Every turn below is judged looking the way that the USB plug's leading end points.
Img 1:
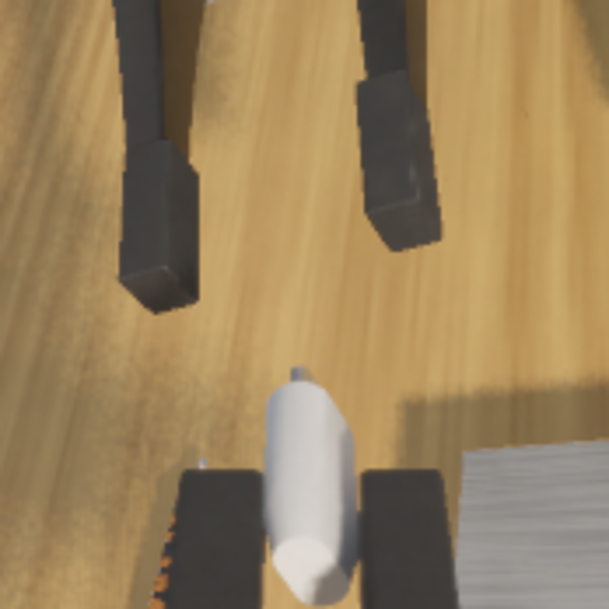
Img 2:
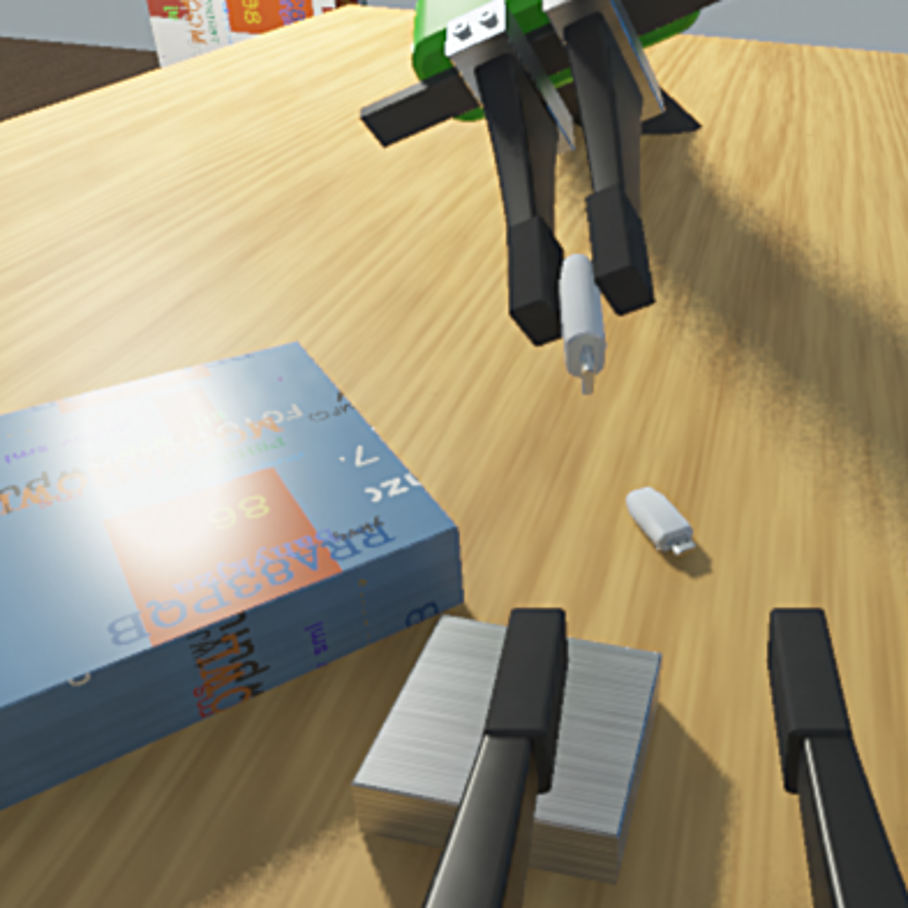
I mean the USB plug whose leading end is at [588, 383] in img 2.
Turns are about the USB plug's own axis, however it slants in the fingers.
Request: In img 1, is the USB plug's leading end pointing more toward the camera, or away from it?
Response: away

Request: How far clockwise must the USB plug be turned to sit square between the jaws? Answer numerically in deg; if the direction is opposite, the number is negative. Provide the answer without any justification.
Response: 27.5
